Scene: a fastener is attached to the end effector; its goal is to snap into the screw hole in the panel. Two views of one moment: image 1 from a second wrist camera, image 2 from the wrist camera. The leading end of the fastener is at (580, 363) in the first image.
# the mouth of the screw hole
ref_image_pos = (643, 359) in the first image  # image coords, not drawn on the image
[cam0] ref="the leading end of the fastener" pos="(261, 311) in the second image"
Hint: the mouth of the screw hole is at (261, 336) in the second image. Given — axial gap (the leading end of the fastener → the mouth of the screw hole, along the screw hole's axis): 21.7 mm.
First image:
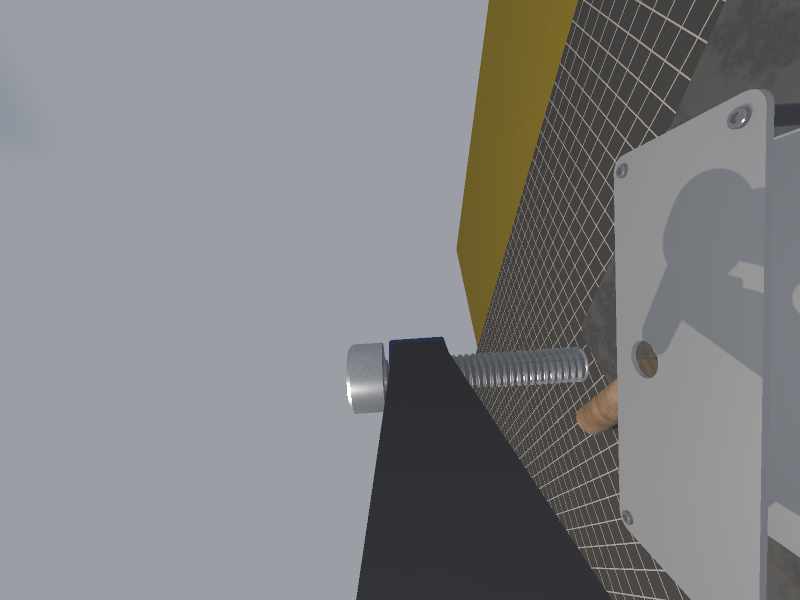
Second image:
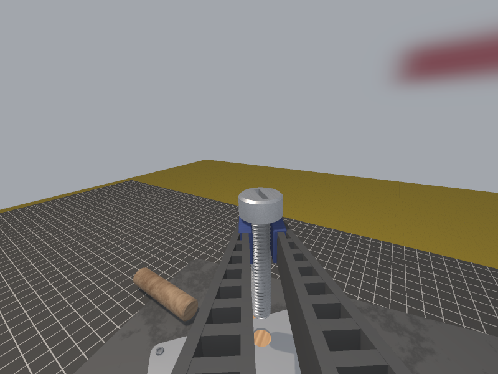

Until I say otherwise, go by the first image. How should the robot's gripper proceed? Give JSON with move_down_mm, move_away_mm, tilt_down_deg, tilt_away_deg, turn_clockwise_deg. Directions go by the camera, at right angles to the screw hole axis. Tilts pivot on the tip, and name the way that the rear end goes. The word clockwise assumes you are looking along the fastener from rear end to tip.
{"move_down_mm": -0.2, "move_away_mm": 0.2, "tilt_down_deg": 0, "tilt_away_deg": 0, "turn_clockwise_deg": 0}
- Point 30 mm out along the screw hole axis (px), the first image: (555, 365)
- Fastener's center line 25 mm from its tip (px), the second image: (261, 278)
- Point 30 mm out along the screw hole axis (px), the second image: (261, 300)
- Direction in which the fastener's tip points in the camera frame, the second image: [0.02, 0.95, 0.31]
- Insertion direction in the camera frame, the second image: [0.02, 0.95, 0.31]
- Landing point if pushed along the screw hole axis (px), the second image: (261, 337)
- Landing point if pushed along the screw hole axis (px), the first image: (644, 359)

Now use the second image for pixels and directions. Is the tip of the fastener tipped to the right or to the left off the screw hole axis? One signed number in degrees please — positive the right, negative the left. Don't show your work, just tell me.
-0.1
